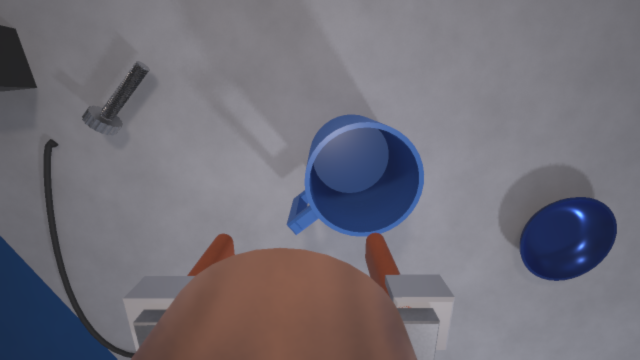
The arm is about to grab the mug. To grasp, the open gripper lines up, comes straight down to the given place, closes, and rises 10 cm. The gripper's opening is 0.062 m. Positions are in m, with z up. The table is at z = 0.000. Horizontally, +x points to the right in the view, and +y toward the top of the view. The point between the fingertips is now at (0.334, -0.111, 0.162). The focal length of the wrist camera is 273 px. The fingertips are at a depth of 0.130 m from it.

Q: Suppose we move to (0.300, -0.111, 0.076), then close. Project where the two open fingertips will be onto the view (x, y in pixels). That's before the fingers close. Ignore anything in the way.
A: (224, 191) and (303, 190)

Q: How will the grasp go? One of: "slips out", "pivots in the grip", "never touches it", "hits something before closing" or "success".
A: hits something before closing
